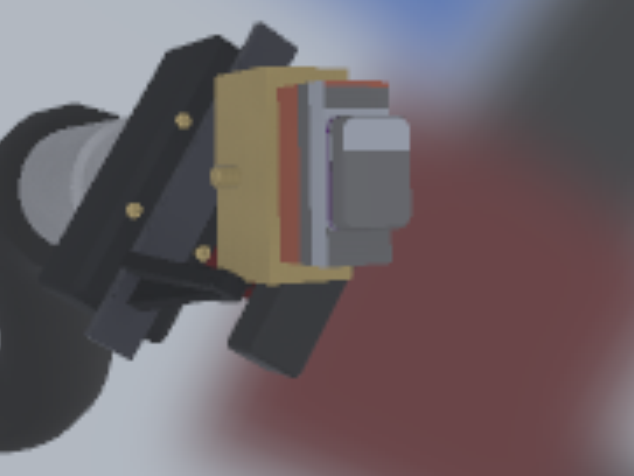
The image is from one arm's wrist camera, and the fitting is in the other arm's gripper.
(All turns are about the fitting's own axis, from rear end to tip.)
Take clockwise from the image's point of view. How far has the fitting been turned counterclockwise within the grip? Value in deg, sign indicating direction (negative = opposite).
31
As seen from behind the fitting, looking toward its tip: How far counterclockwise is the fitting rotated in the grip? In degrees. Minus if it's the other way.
-31
